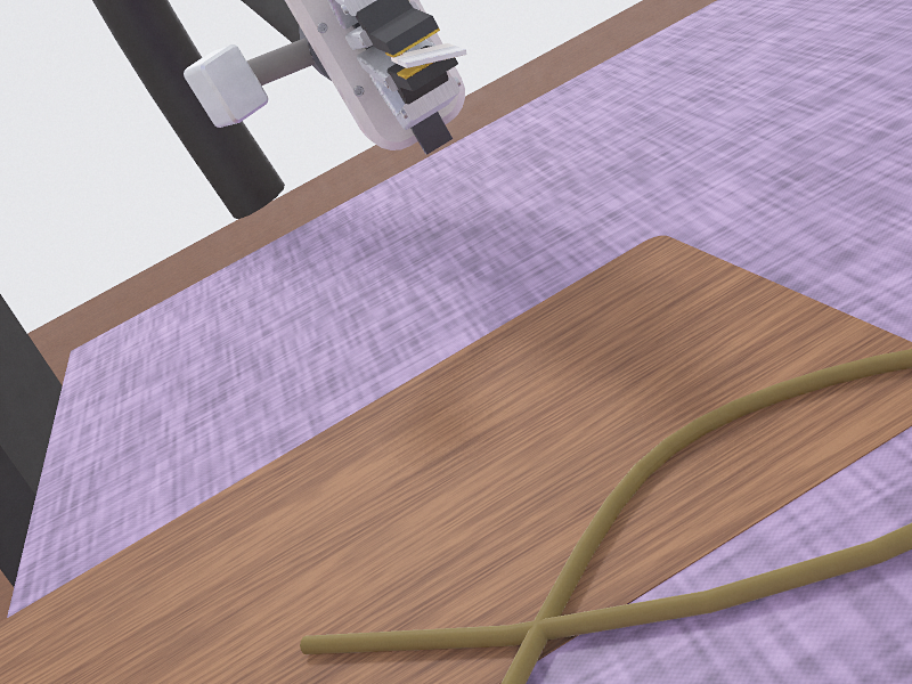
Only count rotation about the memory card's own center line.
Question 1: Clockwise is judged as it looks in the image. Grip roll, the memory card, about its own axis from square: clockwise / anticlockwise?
clockwise
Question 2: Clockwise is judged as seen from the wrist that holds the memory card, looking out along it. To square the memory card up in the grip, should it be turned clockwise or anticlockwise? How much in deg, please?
clockwise, 18.0°
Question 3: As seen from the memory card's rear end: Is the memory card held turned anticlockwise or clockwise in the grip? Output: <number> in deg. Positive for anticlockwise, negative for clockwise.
18.0
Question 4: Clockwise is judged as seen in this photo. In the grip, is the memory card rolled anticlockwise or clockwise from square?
clockwise
